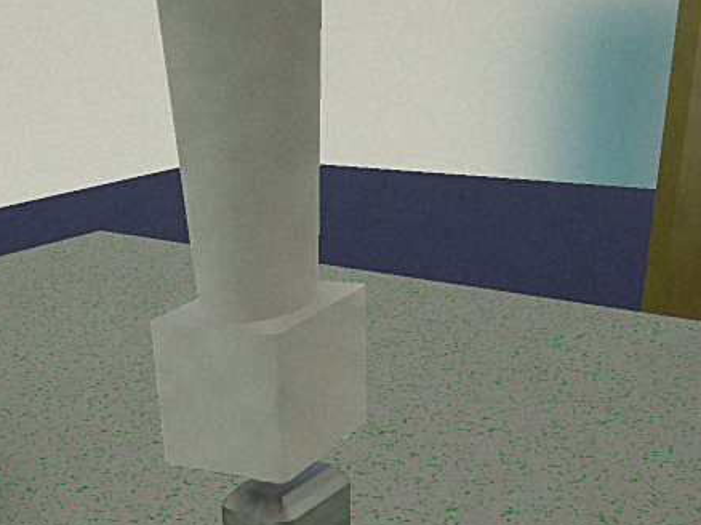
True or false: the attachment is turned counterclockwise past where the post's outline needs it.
True

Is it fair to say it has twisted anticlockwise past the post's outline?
Yes

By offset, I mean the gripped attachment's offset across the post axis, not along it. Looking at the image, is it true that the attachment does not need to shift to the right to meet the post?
No
